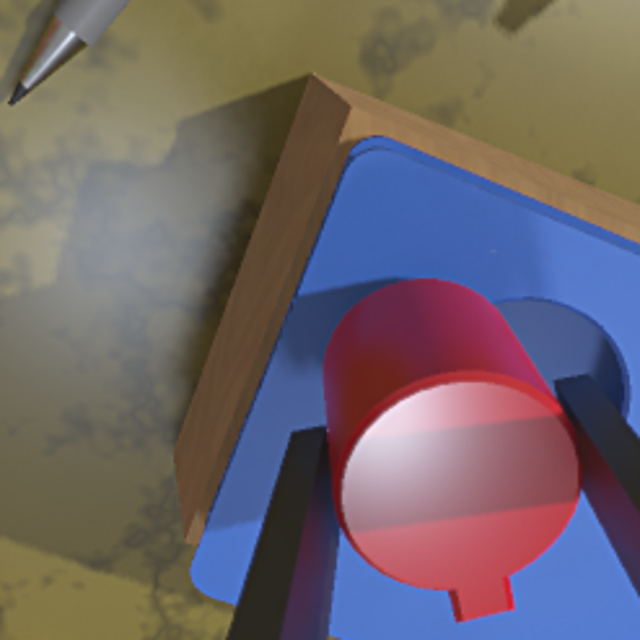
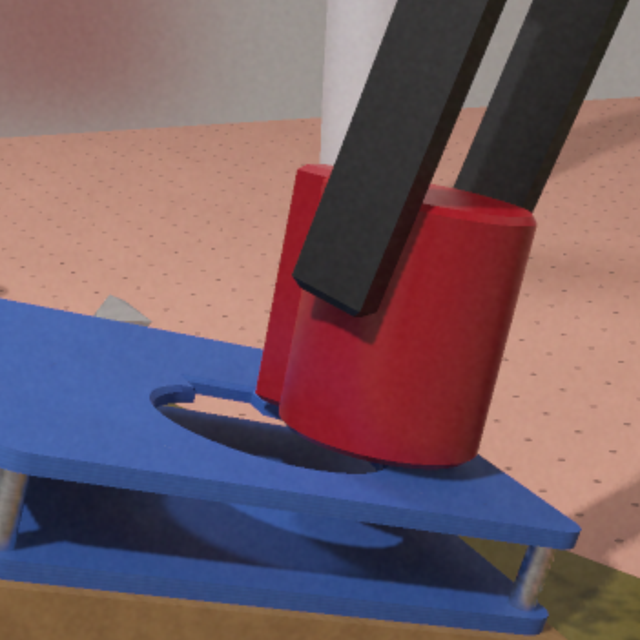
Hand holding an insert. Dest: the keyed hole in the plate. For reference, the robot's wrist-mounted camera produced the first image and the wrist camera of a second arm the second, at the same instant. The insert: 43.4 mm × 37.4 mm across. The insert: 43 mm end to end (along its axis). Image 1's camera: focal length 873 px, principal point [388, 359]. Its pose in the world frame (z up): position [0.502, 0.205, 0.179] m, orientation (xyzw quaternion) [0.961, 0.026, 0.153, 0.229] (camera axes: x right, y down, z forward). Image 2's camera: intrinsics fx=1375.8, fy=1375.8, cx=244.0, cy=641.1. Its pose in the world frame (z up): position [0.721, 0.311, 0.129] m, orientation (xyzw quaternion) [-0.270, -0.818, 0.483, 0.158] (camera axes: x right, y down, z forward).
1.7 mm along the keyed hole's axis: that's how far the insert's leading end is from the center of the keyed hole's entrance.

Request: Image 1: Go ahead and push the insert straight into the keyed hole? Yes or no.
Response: No. Swing the insert's back end 4° left and 3° closer to the camera, pivoting on its leading end. Twist it 34° clockwise, as seen from its back end. Shift the insert 16.6 mm right and 13.5 mm farther from the camera. Then slide it straight in.
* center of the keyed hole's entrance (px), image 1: [518, 404]
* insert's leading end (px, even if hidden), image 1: [420, 369]
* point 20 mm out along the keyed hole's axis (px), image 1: [537, 451]
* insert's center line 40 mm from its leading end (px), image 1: [457, 478]
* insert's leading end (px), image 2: [376, 435]
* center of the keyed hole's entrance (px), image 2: [270, 427]
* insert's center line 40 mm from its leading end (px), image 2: [427, 214]
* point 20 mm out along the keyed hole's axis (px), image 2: [301, 317]
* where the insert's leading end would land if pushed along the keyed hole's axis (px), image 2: [373, 444]
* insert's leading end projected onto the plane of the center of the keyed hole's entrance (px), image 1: [419, 366]
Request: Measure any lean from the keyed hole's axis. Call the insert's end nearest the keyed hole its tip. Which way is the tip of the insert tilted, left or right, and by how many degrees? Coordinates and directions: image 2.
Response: Right, 5 degrees
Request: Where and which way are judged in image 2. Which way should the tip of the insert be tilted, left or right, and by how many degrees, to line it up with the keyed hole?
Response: Left, 5 degrees
